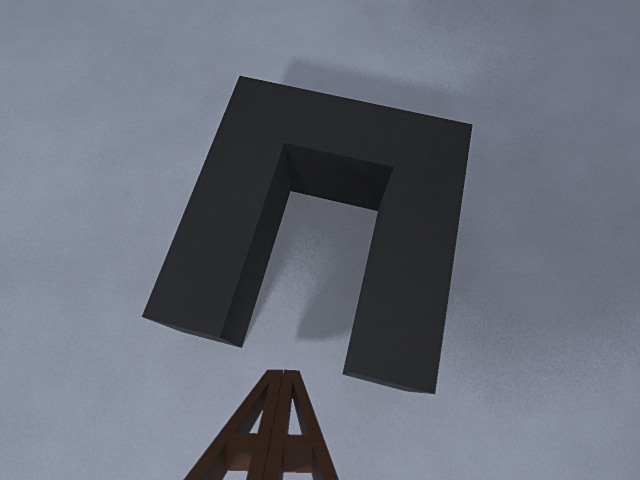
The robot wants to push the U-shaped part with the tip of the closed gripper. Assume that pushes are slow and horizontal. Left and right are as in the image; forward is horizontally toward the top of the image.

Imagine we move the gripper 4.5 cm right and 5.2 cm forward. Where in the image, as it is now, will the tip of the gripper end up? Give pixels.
(427, 209)

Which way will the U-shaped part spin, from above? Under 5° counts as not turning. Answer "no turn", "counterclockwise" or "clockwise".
counterclockwise
